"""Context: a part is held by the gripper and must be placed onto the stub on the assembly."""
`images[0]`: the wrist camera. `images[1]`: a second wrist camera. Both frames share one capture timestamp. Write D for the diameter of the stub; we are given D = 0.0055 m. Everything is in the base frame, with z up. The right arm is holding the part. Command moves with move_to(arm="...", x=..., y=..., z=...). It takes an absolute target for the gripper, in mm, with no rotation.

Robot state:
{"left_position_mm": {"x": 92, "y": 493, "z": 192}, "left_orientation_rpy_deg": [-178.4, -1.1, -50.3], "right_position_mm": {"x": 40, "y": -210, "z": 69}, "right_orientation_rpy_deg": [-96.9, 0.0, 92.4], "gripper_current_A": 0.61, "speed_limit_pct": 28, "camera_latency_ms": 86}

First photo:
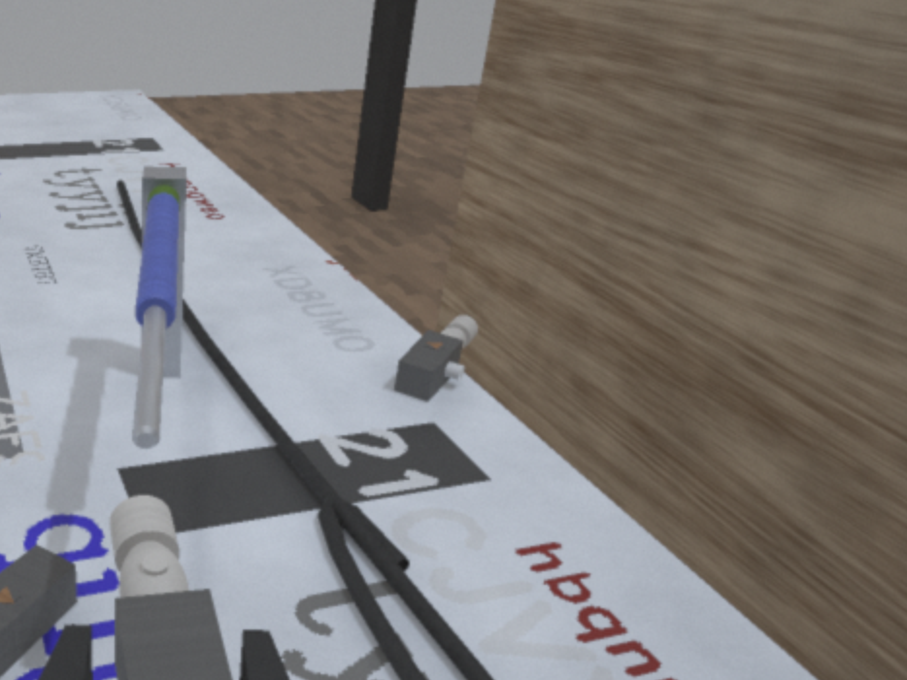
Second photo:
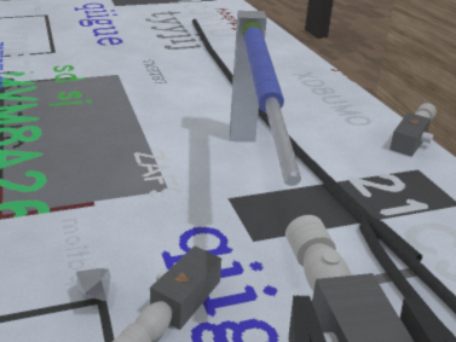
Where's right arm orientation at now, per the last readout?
[-96.9, 0.0, 92.4]

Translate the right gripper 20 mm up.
move_to(arm="right", x=40, y=-210, z=89)
